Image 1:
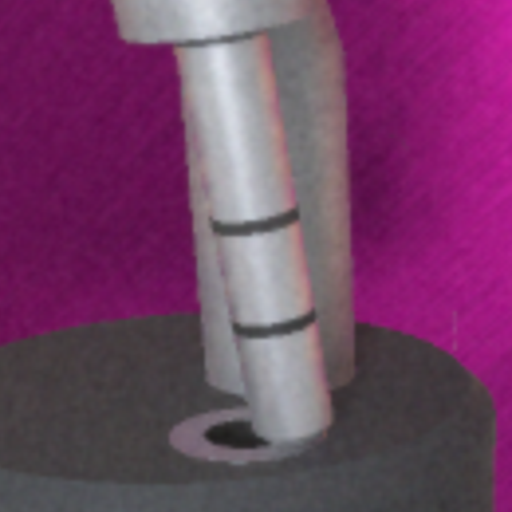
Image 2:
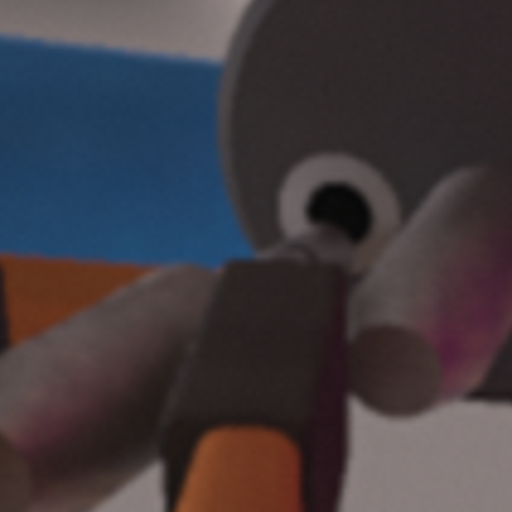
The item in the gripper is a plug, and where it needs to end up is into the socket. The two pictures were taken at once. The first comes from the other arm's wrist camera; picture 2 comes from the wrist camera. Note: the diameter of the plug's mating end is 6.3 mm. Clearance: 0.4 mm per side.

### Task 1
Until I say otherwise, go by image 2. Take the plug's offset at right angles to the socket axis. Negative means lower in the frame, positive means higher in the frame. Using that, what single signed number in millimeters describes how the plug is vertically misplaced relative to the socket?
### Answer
-3.9 mm
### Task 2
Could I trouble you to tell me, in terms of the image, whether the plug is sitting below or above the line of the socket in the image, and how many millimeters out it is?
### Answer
Below, 3.9 mm
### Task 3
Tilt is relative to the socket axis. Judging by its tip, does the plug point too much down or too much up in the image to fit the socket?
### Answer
down
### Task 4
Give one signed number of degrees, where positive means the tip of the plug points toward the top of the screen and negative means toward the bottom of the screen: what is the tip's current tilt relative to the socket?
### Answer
-6
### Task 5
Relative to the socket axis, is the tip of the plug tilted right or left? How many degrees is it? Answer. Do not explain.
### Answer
right, 4°
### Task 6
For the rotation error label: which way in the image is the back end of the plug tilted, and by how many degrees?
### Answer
Left, 4°
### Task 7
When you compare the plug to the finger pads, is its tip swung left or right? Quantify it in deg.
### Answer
right, 17°
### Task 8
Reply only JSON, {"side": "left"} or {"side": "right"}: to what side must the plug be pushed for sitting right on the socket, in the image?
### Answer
{"side": "right"}
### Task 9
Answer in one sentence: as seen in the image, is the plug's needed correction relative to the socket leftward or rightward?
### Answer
Its needed correction is rightward.
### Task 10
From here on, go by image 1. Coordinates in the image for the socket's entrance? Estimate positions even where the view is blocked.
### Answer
[248, 433]
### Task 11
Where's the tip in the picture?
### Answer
[295, 434]
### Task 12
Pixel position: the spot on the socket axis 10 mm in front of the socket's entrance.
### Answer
[239, 308]
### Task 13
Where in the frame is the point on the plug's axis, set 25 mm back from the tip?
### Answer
[232, 99]
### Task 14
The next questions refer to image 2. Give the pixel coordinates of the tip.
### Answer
[327, 252]
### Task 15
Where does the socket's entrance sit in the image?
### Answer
[339, 214]
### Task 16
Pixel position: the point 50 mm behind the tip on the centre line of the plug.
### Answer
[75, 414]
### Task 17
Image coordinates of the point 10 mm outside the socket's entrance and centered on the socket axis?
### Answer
[306, 250]
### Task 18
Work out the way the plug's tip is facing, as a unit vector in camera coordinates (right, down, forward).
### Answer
[0.32, -0.31, 0.90]
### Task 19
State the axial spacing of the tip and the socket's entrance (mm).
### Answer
0.4 mm
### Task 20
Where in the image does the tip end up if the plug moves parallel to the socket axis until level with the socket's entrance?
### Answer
[329, 250]
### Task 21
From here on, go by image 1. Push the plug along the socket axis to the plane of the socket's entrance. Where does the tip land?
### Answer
[295, 439]
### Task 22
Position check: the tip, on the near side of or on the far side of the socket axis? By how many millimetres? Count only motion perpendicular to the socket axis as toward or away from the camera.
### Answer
near side, 1.9 mm
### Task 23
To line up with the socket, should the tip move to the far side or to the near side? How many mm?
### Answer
far side, 1.9 mm
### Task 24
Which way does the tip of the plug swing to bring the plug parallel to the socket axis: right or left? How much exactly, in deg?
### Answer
left, 7°
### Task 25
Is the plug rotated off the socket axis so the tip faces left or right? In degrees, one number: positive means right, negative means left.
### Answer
7
